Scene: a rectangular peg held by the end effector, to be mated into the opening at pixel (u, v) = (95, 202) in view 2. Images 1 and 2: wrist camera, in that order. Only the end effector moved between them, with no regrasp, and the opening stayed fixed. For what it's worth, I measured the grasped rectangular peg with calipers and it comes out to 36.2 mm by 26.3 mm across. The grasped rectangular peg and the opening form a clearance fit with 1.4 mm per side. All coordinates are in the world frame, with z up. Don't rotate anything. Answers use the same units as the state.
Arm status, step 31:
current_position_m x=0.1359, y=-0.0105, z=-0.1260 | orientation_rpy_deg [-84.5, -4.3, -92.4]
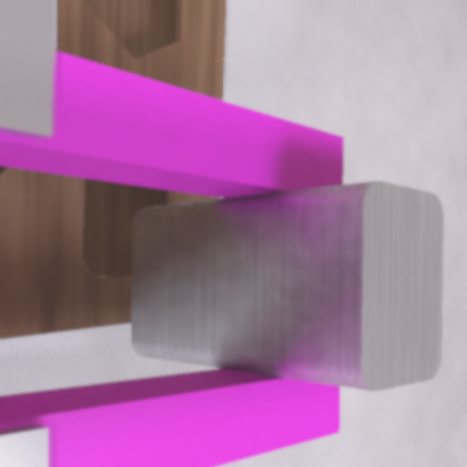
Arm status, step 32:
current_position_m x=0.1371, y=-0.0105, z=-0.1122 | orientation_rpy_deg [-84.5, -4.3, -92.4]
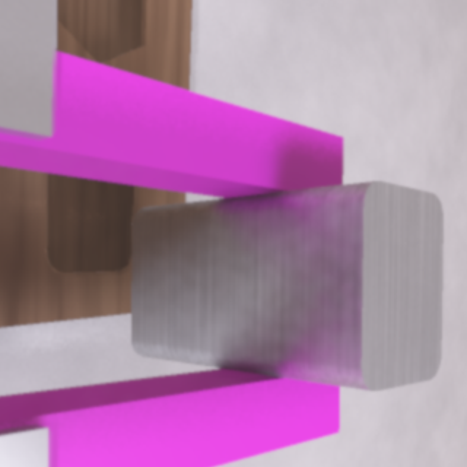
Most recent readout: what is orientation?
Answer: [-84.5, -4.3, -92.4]
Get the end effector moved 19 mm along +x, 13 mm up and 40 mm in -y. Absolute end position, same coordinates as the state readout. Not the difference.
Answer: x=0.1561, y=-0.0505, z=-0.0992
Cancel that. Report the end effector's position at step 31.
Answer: x=0.1359, y=-0.0105, z=-0.1260
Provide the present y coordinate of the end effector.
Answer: -0.0105
